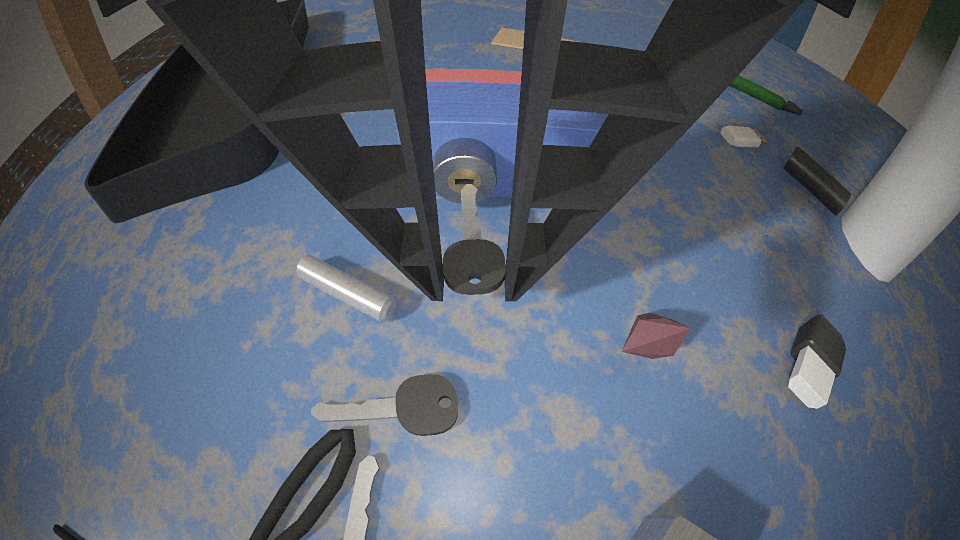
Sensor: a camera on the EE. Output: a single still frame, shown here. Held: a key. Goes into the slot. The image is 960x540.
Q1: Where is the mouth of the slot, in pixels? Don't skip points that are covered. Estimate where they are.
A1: (464, 181)
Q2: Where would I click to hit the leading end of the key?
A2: (469, 186)
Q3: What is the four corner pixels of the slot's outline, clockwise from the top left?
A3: (454, 178), (473, 179), (473, 184), (454, 184)
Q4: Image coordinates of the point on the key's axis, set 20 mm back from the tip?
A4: (471, 226)
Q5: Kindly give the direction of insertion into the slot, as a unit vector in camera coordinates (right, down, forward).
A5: [-0.02, -0.83, 0.56]
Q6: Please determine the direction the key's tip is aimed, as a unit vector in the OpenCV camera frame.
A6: [-0.06, -0.80, 0.60]
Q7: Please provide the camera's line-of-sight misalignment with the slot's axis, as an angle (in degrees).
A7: 43
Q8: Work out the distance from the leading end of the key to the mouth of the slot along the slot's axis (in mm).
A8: 2.3
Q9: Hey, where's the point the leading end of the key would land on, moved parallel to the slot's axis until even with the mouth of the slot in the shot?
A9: (469, 181)
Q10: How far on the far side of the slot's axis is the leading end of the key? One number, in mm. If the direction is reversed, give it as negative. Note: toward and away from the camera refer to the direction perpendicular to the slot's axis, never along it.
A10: 0.1
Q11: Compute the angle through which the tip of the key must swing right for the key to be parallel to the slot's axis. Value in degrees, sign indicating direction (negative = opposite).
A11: 2
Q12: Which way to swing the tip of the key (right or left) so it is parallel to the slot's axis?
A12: right
